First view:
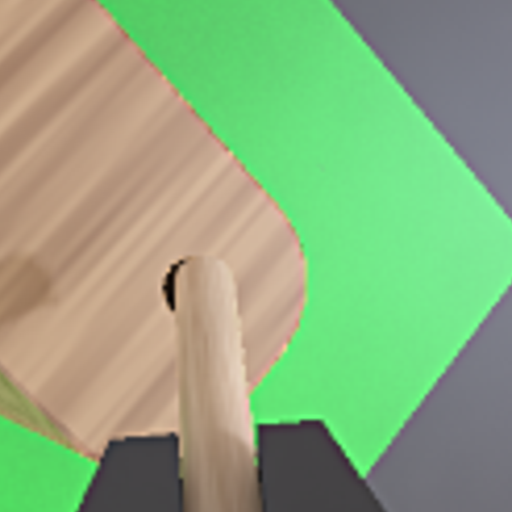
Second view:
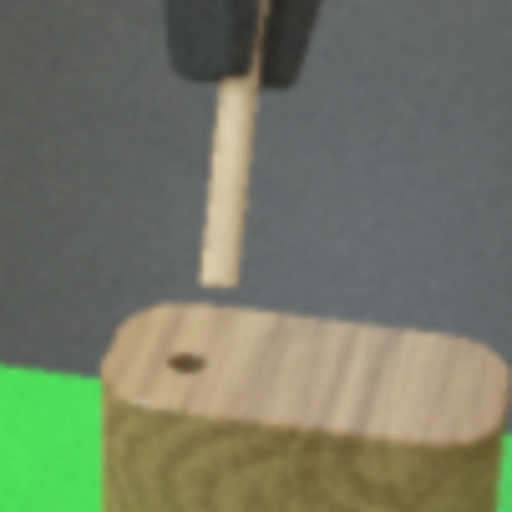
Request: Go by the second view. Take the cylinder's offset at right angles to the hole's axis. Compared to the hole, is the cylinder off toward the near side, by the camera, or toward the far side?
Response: Toward the far side, 1.2 mm.

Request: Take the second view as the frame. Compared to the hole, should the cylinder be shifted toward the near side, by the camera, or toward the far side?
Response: Toward the near side, 1.2 mm.

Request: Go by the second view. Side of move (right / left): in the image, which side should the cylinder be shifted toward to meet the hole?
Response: Left

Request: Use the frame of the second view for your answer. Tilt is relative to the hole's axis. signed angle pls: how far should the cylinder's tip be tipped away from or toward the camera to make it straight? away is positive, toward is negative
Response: +31°

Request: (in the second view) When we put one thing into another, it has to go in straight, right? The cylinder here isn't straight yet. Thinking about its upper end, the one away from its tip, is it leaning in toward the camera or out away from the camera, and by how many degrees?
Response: Out away from the camera, 31 degrees.

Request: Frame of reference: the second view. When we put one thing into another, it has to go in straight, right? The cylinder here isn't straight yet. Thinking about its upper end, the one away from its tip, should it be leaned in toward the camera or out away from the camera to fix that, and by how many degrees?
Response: In toward the camera, 31 degrees.

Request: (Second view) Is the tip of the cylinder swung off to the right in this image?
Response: No.
